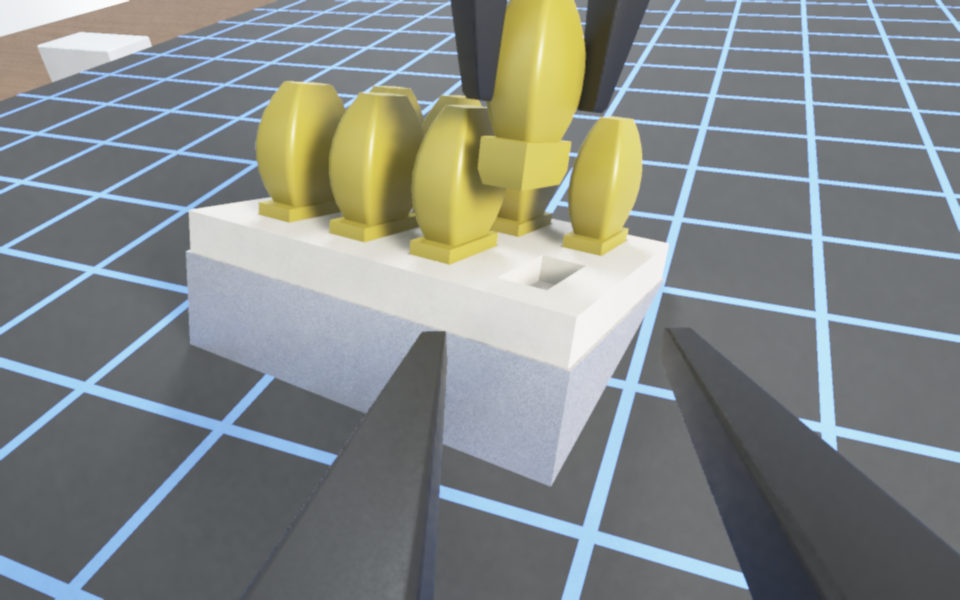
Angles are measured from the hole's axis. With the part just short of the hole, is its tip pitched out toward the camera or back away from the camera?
Out toward the camera
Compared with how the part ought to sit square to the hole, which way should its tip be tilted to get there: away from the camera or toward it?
Away from the camera
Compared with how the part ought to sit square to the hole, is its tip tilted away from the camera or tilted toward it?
Toward it
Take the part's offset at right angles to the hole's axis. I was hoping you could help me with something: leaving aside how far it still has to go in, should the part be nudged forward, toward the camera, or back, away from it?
forward
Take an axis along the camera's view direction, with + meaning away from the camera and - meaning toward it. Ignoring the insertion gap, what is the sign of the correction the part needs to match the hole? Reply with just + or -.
-
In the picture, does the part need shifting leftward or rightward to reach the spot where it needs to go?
It needs shifting rightward.
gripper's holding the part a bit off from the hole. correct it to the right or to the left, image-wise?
to the right
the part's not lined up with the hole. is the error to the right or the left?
to the left
